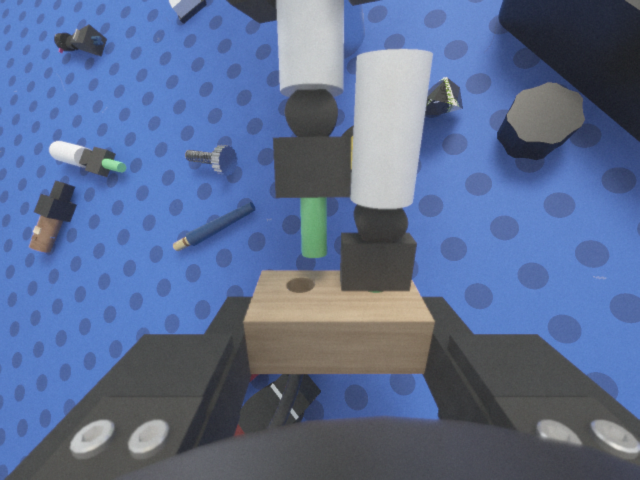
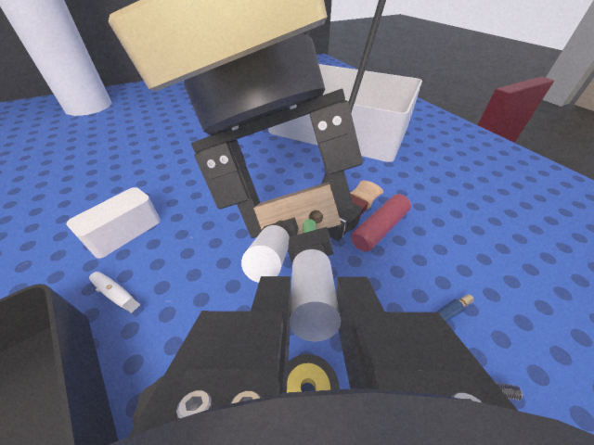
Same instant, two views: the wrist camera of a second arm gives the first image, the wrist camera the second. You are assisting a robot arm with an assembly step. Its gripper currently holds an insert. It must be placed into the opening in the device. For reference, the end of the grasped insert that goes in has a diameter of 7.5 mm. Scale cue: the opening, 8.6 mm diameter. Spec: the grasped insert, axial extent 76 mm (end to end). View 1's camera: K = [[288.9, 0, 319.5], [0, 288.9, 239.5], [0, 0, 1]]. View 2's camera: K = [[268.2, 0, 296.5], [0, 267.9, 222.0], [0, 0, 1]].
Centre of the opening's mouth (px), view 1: (300, 284)
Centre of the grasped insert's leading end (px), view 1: (314, 254)
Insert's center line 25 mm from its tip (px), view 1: (313, 167)
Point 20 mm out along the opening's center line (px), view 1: (298, 223)
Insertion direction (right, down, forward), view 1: [0.00, 0.91, 0.41]
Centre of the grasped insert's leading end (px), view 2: (309, 224)
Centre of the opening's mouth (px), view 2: (315, 217)
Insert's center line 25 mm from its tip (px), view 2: (310, 245)
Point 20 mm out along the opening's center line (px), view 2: (315, 225)
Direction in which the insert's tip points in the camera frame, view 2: [0.02, -0.39, 0.92]
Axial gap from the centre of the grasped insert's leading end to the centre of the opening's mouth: 9.7 mm
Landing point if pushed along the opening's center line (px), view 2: (309, 220)
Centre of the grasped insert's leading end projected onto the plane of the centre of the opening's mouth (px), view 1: (314, 282)
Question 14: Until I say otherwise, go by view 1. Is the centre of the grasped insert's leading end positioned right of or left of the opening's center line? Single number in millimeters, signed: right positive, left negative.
4.4
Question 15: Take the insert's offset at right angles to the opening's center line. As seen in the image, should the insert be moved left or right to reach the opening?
Left
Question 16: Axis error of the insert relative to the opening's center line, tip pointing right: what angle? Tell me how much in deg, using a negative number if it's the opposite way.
0
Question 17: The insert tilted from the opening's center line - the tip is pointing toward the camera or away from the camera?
Toward
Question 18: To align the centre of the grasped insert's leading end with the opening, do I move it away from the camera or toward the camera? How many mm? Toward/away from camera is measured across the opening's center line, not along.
0.9 mm toward
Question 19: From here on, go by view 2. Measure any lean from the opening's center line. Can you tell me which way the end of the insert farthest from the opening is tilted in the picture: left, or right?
Right
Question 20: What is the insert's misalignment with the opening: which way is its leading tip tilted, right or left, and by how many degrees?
Left, 4 degrees
